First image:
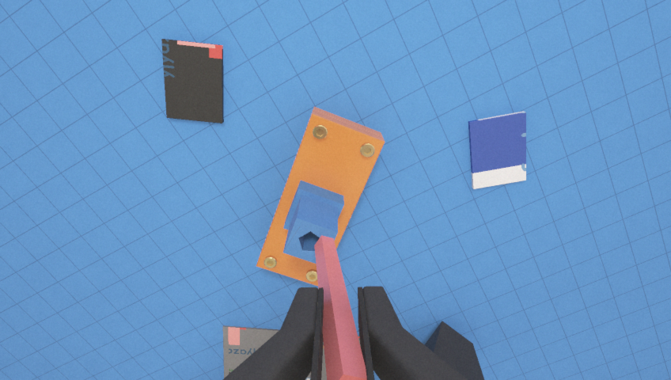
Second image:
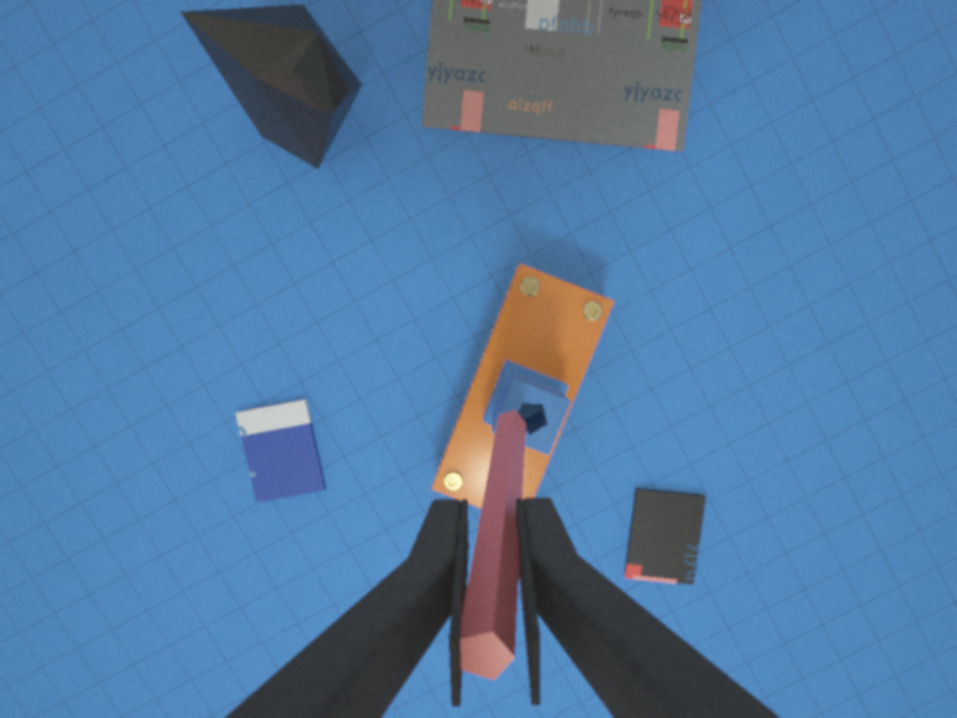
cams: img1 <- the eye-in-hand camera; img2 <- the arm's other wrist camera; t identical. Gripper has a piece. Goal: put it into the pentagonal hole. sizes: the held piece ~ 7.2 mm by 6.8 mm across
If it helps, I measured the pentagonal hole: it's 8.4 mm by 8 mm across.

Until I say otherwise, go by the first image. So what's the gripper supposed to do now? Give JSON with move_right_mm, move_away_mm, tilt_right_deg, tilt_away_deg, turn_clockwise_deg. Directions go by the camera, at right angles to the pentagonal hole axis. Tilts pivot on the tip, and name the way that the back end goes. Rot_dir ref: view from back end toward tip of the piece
{"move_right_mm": -5.4, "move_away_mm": 1.4, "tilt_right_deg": -4, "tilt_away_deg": 11, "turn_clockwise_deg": 23}
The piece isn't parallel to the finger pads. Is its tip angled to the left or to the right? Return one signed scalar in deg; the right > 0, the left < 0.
-5.1
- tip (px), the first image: (325, 244)
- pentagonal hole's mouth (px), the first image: (310, 242)
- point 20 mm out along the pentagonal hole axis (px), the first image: (306, 275)
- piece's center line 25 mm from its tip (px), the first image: (330, 273)
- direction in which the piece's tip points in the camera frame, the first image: [-0.08, -0.20, 0.98]
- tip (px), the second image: (510, 423)
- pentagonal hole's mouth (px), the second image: (531, 417)
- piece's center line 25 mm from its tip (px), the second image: (505, 469)
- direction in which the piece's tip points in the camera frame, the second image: [0.09, -0.28, 0.96]
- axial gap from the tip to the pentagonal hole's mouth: 3.0 mm
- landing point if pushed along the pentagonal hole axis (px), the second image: (510, 420)
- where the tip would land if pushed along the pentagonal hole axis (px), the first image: (325, 240)
